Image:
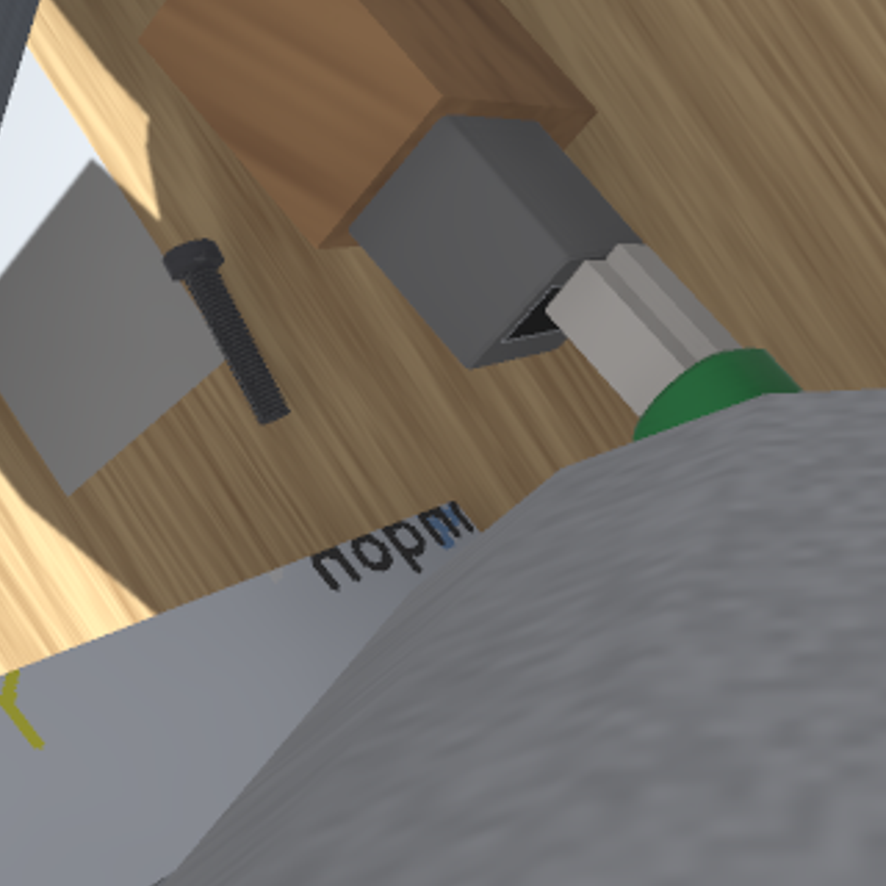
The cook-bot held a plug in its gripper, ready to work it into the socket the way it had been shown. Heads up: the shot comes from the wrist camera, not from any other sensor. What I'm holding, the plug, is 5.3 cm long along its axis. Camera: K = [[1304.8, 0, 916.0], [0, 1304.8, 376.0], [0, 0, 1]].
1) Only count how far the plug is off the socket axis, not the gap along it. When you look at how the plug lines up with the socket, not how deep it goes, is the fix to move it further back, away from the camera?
Yes
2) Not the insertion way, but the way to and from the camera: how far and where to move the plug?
1.8 mm farther from the camera
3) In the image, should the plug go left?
Yes
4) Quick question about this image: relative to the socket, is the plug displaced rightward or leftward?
It's displaced rightward.
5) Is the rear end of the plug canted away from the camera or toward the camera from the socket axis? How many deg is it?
toward, 6°
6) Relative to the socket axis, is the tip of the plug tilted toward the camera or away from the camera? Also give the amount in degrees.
away, 6°
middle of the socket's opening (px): [562, 308]
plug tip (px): [598, 283]
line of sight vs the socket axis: 74°
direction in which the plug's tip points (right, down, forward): [-0.68, -0.71, 0.18]
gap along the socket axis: 0.9 mm
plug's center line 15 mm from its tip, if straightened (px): [698, 398]
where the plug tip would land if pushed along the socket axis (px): [592, 277]
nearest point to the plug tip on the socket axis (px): [568, 314]
